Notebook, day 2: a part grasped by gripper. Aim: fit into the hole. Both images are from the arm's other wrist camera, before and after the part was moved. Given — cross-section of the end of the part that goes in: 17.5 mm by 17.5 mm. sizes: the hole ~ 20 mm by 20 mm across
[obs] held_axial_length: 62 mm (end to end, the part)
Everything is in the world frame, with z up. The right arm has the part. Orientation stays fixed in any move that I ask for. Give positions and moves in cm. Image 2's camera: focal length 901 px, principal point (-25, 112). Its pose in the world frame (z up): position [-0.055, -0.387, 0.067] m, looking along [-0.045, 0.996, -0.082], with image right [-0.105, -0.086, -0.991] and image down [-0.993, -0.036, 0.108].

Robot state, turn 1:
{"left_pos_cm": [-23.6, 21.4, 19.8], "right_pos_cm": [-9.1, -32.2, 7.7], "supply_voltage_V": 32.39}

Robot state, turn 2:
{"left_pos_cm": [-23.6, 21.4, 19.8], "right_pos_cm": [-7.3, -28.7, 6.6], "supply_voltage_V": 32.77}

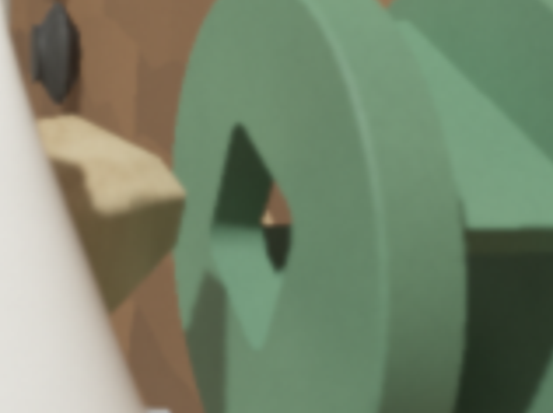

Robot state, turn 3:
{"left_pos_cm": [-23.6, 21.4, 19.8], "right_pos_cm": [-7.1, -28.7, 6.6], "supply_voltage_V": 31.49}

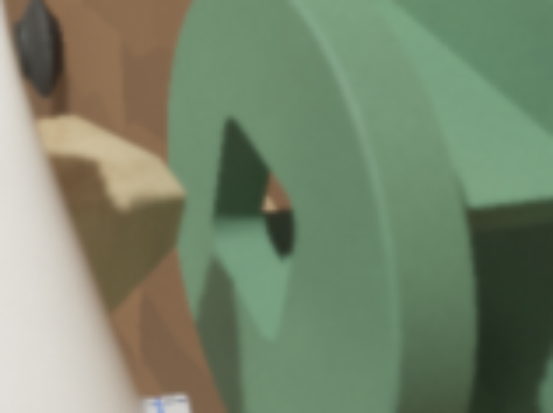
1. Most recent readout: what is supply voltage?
31.49 V

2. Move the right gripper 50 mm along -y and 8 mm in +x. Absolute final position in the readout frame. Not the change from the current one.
[-6.3, -33.7, 6.6]
